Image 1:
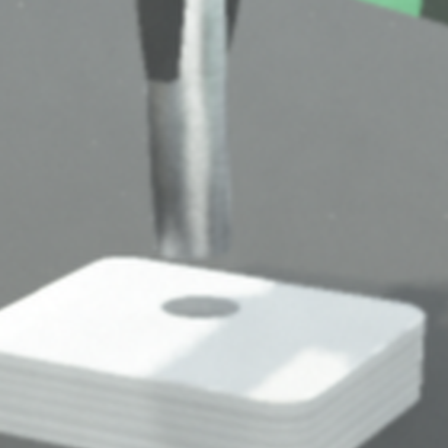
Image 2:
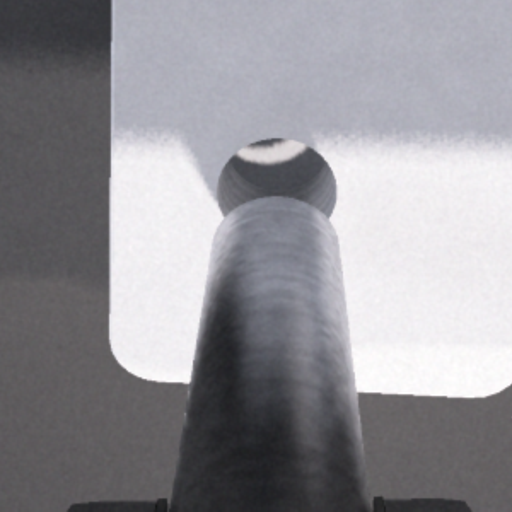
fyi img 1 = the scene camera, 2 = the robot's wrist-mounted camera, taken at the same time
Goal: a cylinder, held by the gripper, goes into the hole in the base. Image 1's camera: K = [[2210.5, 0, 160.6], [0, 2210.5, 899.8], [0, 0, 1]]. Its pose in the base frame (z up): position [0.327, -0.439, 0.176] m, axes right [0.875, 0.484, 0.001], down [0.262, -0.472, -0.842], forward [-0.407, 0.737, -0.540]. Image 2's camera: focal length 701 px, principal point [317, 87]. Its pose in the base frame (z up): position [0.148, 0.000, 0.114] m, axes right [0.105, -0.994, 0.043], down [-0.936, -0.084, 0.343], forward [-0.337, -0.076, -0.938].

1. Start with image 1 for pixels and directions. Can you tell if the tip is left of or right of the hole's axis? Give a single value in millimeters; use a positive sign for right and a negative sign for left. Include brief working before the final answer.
Tip at [193, 247], hole at [199, 306]
Gap along the axis ≈ 13.1 mm
Pushed straight in, it lands at [192, 305]
Its miss has a component of 6.8 px left
Scale that way ≈ 4.42 px/mm
Offset = 6.8 / 4.42 = 1.5 mm
So: -1.5

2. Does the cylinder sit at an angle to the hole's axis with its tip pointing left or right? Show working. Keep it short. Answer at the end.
Tip at [193, 247]
30 mm back along its center line: [187, 108]
If it were straight, that would be at [194, 108]
The difference has a component of 6.9 px left
At about 4.63 px/mm, that's 6.9 / 4.63 = 1.5 mm
Its tail end leans asin(1.5 / 30) = 3° that way, so its tip points right
So: Right

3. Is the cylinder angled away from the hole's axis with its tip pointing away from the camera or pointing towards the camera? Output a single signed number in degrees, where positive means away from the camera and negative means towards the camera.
-1
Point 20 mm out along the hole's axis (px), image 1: [200, 217]
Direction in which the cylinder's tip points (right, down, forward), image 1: [0.05, 0.85, 0.52]
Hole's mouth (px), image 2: [277, 193]
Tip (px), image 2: [275, 251]
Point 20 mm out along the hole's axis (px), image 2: [275, 270]
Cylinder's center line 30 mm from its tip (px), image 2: [272, 440]
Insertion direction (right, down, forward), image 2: [-0.04, -0.34, 0.94]
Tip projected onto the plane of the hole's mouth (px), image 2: [276, 203]

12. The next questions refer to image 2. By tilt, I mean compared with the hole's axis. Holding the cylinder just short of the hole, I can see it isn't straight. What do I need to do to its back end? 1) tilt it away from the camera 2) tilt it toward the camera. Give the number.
2

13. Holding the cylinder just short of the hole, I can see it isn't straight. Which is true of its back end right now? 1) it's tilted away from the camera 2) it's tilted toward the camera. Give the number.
1

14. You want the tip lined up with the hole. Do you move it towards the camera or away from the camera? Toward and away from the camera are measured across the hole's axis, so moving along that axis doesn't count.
Towards
